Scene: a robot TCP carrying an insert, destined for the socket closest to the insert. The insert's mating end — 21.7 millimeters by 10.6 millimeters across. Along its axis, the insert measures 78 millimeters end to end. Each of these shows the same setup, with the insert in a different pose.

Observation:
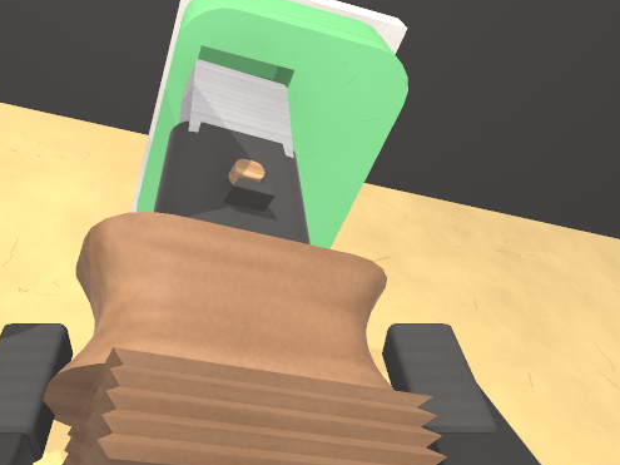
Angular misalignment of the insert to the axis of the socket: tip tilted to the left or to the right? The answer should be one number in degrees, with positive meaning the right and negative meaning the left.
2

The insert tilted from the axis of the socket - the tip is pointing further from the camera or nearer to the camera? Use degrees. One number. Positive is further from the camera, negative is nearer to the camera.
-16

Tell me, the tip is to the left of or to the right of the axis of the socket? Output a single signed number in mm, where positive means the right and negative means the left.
-1.8

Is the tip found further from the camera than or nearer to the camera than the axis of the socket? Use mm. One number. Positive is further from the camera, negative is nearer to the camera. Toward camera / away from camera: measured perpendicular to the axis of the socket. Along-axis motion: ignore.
0.2

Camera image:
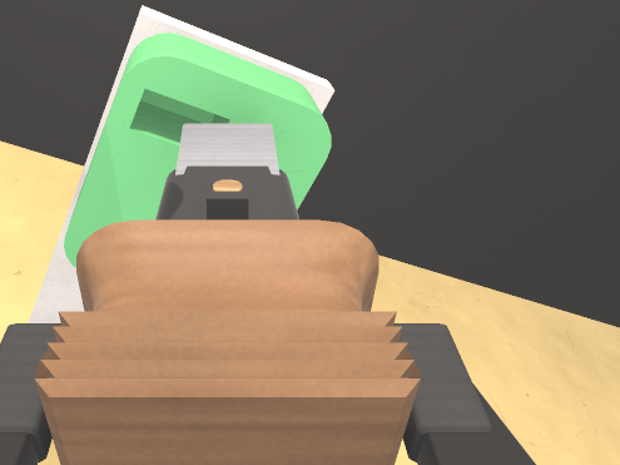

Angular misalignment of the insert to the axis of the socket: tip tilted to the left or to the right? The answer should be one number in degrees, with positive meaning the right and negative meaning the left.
4

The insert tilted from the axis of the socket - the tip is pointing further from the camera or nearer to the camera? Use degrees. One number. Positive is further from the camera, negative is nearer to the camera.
-4

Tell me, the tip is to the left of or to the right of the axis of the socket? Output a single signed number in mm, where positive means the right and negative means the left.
11.6

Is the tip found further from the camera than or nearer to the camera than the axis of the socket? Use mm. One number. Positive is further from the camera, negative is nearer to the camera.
4.0

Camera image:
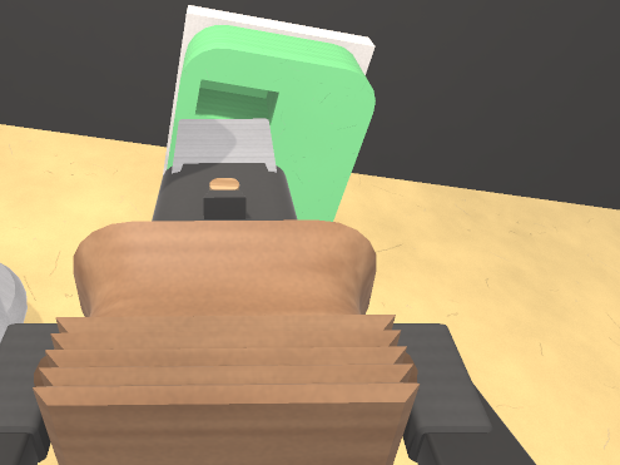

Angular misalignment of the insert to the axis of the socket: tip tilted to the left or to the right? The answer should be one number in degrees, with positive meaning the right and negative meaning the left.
-1

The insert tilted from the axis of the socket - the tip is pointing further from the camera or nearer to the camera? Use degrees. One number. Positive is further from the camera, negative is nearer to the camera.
-2

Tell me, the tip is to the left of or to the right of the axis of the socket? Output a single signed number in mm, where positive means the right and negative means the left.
-3.5

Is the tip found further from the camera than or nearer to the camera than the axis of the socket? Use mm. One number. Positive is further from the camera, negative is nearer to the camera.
-2.4

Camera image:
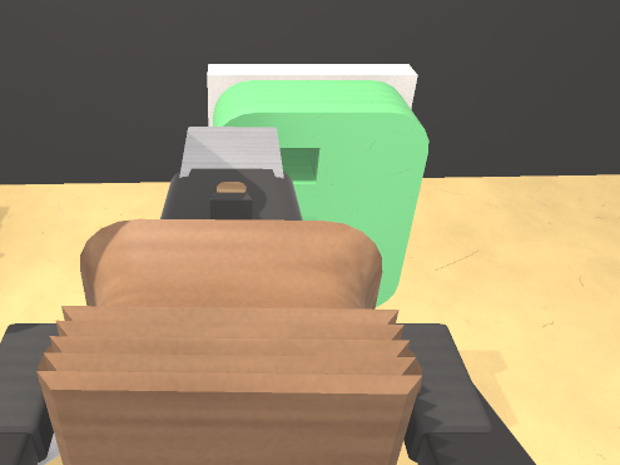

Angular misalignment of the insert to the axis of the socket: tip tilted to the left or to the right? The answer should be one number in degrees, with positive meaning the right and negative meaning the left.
1

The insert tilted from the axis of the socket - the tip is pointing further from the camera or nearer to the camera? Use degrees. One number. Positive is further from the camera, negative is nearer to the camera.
0

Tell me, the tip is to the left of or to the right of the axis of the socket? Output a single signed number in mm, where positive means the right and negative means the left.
-10.7

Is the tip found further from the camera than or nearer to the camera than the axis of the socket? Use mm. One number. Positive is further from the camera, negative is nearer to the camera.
-10.2

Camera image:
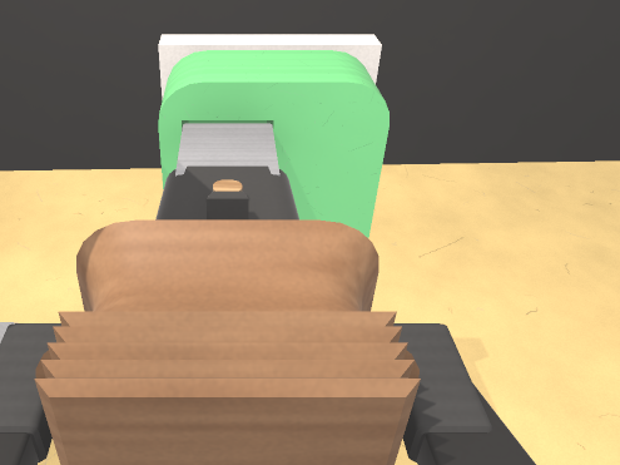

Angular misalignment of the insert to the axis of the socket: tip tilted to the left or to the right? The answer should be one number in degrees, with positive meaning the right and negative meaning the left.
0

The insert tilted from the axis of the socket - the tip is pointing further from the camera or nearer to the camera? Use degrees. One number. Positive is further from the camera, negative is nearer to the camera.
0

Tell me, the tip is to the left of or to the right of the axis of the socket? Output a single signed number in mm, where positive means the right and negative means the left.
0.0

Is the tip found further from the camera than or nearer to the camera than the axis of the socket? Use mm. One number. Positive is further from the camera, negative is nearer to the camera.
0.0

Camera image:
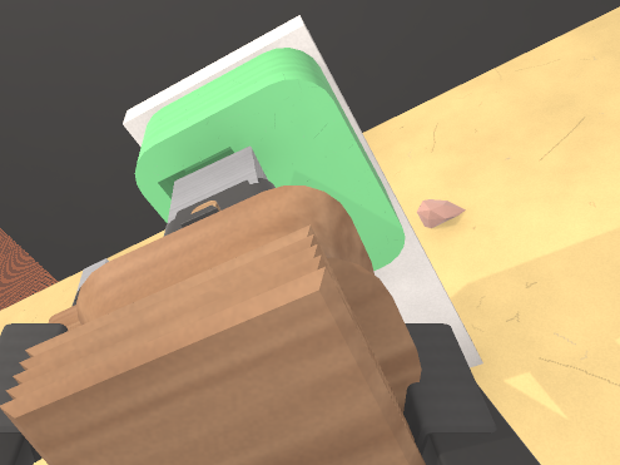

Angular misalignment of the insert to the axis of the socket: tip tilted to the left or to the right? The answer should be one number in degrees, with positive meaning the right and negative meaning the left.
-1

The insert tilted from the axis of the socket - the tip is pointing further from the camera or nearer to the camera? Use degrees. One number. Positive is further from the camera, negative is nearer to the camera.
12

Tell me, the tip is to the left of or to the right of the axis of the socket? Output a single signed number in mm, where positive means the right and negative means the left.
4.4

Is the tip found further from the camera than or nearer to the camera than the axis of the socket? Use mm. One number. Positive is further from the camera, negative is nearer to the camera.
-3.2

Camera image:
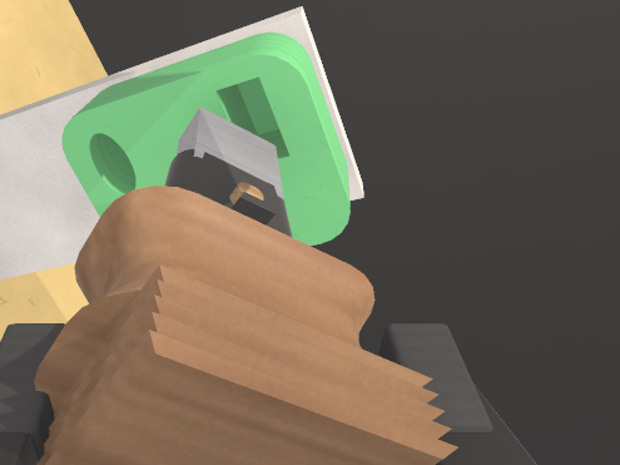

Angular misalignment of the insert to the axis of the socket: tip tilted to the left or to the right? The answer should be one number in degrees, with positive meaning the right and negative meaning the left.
-11

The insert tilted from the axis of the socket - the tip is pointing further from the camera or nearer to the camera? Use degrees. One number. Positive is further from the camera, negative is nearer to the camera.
-1

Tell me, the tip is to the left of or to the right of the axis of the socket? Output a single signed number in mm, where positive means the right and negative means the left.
-4.6

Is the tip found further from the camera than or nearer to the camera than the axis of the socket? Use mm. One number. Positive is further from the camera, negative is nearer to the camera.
4.8

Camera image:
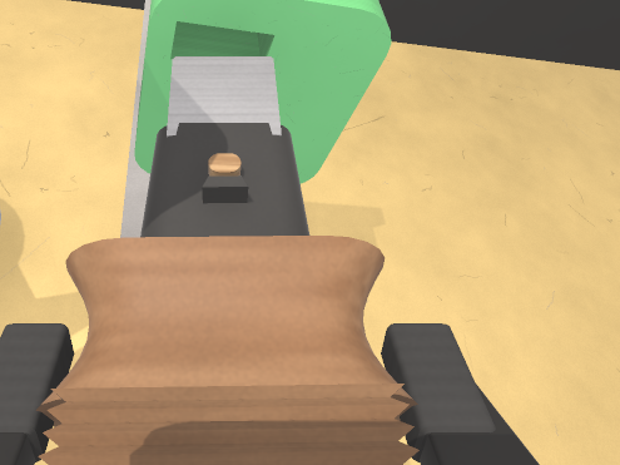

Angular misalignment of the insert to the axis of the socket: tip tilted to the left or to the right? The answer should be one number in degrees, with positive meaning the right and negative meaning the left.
2

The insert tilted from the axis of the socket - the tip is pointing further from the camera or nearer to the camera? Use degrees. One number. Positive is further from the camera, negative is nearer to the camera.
-1

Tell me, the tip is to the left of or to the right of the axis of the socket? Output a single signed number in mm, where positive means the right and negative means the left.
0.0

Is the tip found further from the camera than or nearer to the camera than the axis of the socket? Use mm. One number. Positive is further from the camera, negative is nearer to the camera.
0.4
